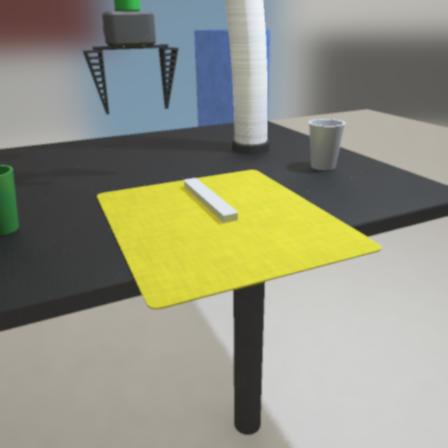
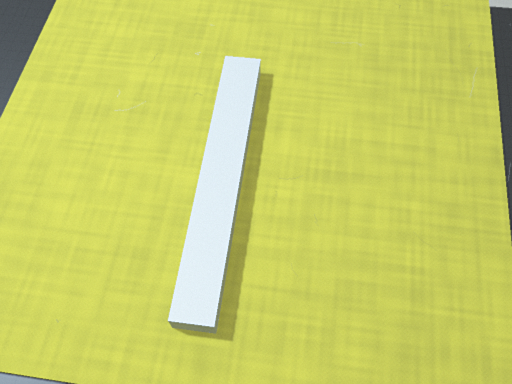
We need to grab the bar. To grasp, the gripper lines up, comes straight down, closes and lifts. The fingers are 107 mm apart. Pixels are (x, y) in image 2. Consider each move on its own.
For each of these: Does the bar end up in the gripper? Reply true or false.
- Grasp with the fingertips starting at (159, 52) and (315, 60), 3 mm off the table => false
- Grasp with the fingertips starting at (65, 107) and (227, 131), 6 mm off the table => false
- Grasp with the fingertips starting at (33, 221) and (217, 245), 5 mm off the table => false
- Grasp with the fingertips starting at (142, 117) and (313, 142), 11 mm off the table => true
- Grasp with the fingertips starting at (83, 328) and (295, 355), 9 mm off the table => false
